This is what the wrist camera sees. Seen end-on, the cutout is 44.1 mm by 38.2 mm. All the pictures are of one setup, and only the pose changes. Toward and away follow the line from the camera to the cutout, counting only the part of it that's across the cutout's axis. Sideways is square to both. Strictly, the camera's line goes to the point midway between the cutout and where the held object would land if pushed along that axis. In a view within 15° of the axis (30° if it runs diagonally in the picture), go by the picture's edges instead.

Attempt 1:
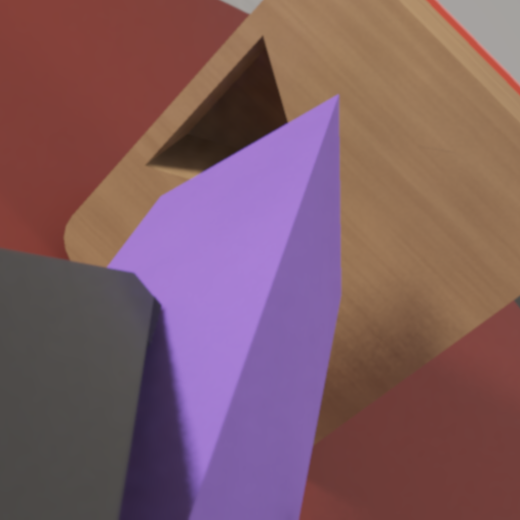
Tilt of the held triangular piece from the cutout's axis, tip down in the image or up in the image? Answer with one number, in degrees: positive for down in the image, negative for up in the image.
-4.9

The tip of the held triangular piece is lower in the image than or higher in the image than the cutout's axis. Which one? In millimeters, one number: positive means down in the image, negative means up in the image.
+4.7

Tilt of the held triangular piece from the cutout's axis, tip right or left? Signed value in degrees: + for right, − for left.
-2.8
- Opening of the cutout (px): [239, 141]
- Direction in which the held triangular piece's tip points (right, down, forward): [0.23, -0.43, 0.87]

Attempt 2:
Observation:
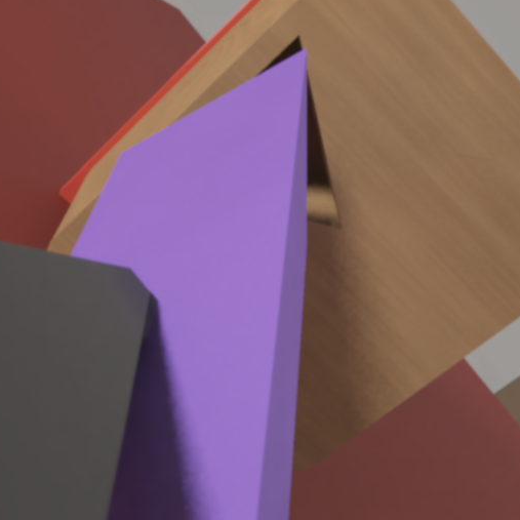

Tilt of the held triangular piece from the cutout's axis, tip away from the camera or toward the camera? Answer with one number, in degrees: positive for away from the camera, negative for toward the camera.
-9.4

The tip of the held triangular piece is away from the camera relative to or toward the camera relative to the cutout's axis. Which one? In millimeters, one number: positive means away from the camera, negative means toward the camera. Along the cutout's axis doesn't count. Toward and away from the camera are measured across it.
-2.9

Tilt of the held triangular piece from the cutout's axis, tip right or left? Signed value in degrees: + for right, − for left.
+6.0
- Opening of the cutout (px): [263, 151]
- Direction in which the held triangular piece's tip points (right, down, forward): [0.13, -0.55, 0.82]

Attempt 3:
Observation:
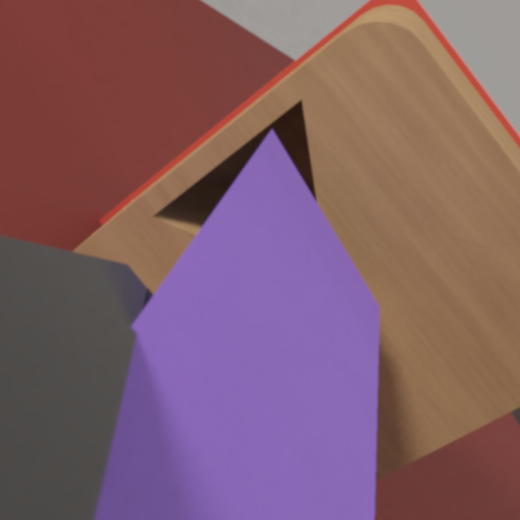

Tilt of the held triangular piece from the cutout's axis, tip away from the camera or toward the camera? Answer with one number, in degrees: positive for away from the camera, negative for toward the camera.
+2.5

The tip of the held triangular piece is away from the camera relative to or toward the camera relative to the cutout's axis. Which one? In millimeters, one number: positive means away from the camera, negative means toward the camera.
+2.5

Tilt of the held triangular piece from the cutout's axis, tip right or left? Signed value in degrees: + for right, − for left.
-1.8
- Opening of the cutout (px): [259, 205]
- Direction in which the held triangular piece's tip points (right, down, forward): [0.20, -0.31, 0.93]

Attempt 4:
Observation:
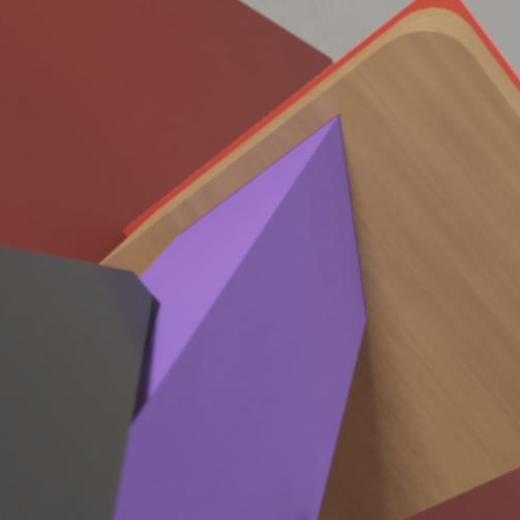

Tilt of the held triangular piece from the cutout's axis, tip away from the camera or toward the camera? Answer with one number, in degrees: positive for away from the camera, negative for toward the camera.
0.0

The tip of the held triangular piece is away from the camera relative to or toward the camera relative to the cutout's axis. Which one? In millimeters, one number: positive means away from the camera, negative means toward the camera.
0.0

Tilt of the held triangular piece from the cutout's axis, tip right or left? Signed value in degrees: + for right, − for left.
0.0
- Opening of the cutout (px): [292, 225]
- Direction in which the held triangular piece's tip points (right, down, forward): [0.28, -0.34, 0.90]

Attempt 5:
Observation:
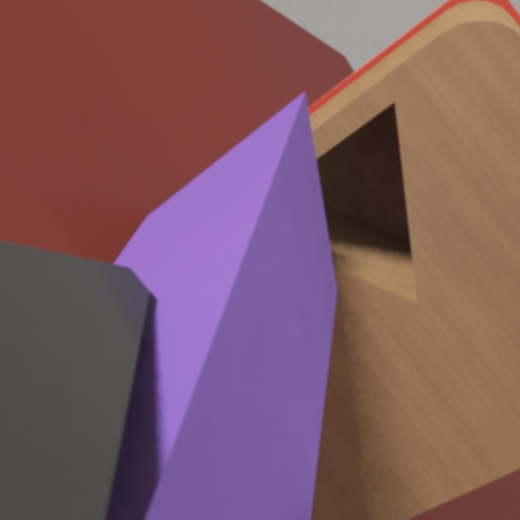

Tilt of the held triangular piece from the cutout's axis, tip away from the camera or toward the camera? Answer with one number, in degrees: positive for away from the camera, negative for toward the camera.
-0.9

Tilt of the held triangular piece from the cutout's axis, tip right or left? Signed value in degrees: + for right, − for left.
-6.0
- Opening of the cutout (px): [345, 211]
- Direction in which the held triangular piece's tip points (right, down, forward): [0.19, -0.40, 0.89]
